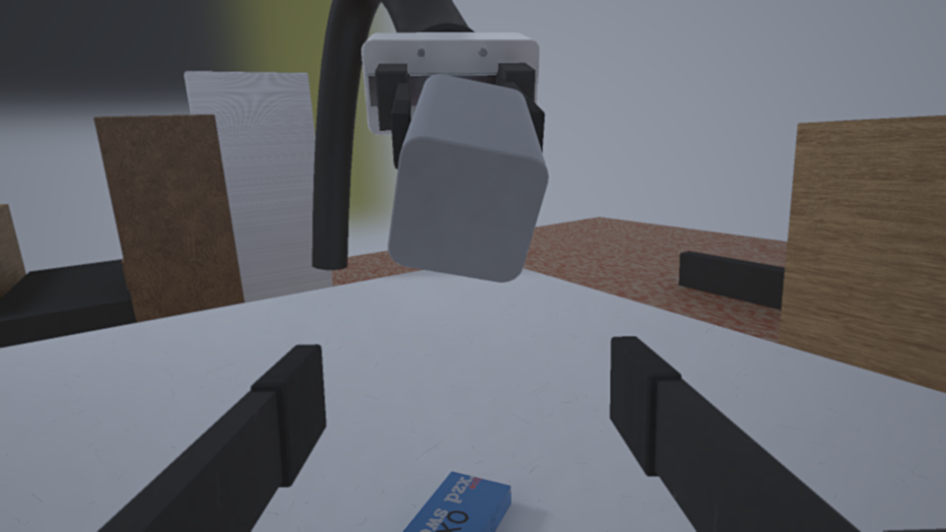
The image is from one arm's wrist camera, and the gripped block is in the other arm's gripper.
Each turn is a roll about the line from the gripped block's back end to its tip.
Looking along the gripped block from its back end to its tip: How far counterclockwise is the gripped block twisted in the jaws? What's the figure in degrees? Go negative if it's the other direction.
+11
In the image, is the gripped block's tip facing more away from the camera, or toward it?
toward
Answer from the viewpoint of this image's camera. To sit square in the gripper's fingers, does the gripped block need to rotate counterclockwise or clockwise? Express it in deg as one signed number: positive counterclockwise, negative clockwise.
+11
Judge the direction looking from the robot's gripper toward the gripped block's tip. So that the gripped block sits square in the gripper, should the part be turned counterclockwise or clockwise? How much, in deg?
11° clockwise
